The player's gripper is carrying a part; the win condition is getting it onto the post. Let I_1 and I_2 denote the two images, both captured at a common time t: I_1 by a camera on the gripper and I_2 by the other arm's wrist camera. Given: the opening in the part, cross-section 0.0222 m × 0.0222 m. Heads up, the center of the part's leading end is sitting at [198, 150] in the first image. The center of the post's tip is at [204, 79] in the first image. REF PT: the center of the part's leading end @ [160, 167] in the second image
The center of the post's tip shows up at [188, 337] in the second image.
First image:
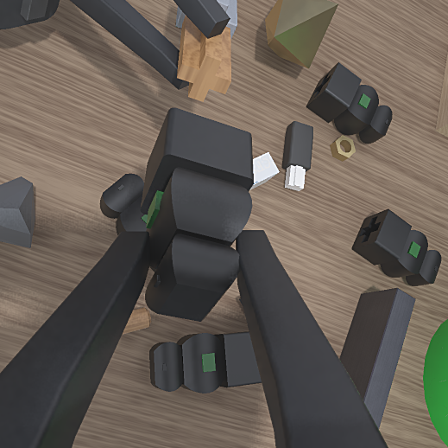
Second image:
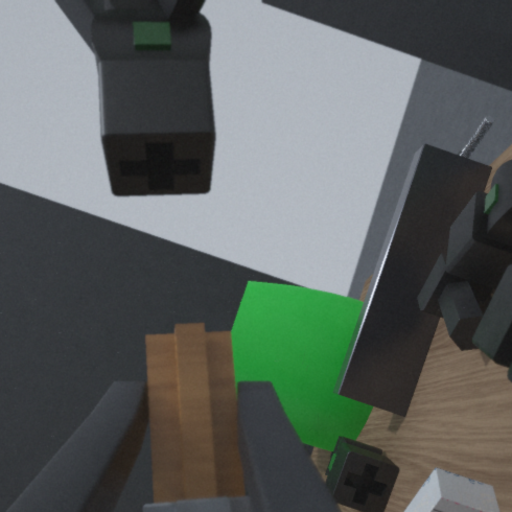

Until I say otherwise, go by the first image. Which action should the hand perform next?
Shift the part 1.1 mm right and 5.2 mm to the far side. Then slide it straight on.
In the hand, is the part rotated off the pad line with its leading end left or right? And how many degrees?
right, 1 degree
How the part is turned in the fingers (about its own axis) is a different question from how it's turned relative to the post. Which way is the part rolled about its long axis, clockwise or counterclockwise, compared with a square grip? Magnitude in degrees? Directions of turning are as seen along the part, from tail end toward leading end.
clockwise, 23 degrees
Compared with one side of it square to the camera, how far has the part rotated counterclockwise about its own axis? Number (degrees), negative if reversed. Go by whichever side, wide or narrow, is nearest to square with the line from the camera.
-18
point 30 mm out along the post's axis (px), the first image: [202, 127]
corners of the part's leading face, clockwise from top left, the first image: [170, 105], [253, 133], [221, 188], [145, 166]
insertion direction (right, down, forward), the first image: [-0.02, -0.79, 0.62]
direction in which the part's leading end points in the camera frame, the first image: [-0.02, -0.78, 0.62]
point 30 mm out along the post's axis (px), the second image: [181, 232]
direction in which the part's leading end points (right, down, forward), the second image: [0.09, 0.97, -0.23]
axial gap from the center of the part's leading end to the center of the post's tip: 48.4 mm
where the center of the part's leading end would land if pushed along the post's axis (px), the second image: [170, 335]
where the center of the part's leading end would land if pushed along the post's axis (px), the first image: [201, 68]
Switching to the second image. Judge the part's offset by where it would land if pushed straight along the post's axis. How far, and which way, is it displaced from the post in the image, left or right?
4.5 mm left
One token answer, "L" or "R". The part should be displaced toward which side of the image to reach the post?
R
